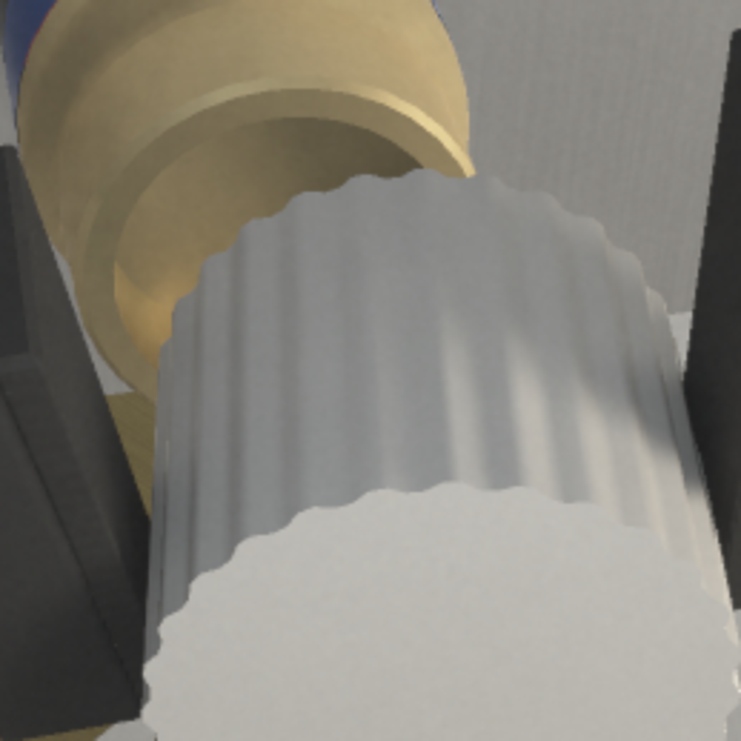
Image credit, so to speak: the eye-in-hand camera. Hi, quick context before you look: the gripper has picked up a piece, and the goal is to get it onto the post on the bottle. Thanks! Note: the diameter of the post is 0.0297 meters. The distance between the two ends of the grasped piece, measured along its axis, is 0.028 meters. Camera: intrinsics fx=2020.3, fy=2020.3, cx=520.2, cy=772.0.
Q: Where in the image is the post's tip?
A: (288, 273)
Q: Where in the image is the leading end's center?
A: (420, 394)
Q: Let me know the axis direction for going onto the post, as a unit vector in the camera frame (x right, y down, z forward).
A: [-0.25, -0.74, 0.63]
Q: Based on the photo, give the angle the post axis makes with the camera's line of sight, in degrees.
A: 36
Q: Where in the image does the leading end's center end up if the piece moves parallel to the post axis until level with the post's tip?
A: (373, 258)
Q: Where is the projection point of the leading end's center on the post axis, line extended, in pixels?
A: (330, 411)
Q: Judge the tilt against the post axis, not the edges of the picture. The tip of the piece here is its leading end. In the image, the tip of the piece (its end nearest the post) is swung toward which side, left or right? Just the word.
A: right
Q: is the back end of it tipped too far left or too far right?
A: left
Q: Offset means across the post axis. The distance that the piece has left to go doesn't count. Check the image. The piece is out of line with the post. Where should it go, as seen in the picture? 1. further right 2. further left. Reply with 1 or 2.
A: 2
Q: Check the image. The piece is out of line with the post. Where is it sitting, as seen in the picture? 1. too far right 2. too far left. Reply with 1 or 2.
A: 1
